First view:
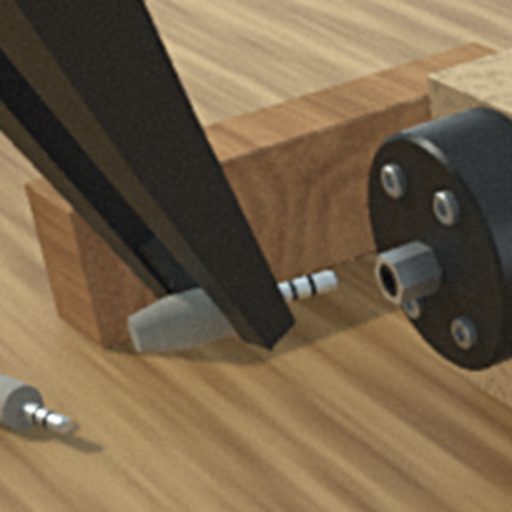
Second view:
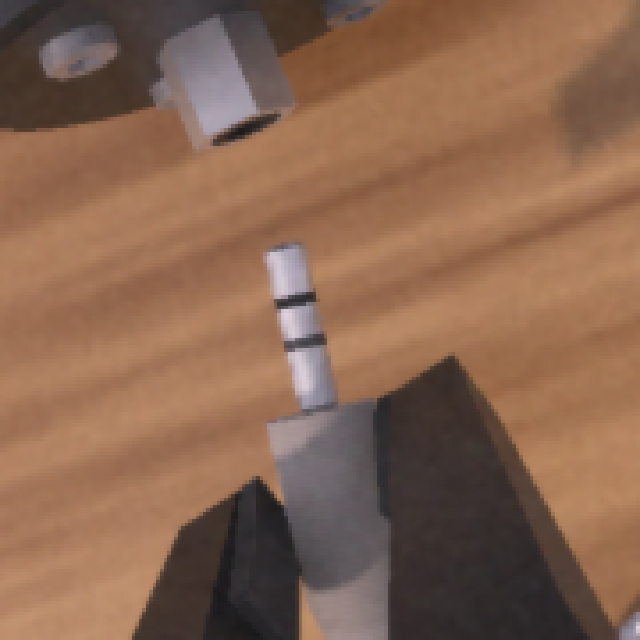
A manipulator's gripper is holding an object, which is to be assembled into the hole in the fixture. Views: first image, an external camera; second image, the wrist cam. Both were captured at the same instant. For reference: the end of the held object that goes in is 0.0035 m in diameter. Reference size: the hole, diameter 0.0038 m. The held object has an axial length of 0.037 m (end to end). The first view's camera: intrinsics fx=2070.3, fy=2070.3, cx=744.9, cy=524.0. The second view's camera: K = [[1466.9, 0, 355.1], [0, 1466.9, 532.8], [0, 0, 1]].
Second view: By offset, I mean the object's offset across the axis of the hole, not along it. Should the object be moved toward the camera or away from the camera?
away from the camera
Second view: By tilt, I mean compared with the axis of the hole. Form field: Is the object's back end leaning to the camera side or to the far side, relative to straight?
The back end leans 2° to the far side.
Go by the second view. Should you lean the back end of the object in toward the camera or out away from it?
toward
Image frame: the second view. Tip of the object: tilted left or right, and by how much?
Right by 10°
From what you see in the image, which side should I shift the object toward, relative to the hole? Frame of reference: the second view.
The right
